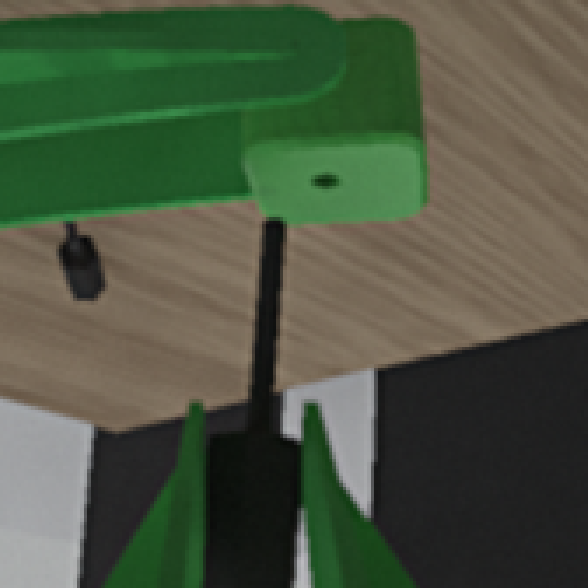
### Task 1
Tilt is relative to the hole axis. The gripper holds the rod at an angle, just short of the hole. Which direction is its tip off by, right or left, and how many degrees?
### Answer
Right, 4.1 degrees
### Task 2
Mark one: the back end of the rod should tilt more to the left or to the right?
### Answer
right
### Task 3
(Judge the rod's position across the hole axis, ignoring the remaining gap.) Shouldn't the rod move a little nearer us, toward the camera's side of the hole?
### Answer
Yes
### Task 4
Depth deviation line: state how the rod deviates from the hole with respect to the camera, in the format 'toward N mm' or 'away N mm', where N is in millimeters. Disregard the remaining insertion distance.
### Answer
away 2.9 mm
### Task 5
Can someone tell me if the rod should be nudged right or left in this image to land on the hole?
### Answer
It should be nudged right.
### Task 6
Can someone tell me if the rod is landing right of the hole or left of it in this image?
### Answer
It's landing left of it.
